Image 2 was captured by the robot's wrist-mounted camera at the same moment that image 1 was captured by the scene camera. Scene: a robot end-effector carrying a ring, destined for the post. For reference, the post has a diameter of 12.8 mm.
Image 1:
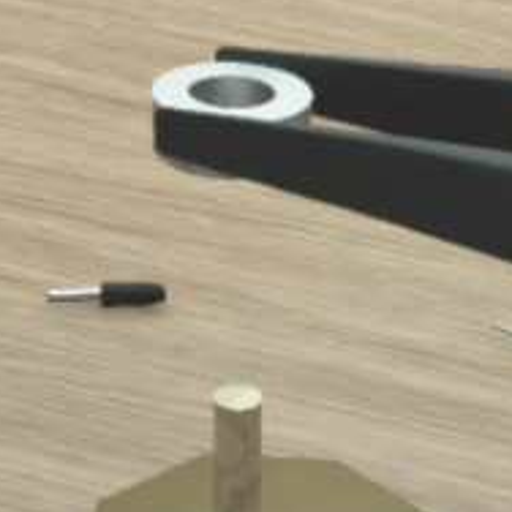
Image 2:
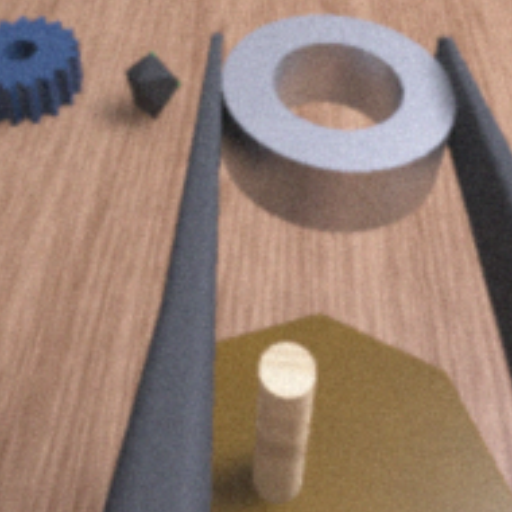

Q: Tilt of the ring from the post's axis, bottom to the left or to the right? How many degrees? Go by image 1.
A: 0°
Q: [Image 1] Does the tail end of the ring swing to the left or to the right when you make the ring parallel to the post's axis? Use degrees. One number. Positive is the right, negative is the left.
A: 0
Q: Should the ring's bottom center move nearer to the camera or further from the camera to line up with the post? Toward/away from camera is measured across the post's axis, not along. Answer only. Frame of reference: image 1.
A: nearer
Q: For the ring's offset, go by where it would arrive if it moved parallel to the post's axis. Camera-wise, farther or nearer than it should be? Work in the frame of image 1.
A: Farther
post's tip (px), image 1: (237, 397)
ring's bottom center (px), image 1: (231, 148)
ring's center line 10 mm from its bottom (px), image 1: (231, 110)
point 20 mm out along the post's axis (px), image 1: (238, 330)
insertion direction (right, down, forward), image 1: [-0.06, 0.78, 0.63]
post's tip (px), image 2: (287, 369)
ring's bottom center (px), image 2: (328, 144)
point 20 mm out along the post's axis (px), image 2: (292, 318)
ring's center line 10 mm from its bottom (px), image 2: (334, 103)
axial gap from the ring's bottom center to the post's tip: 67.9 mm
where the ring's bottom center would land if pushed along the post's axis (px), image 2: (304, 353)
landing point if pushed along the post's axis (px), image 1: (229, 387)
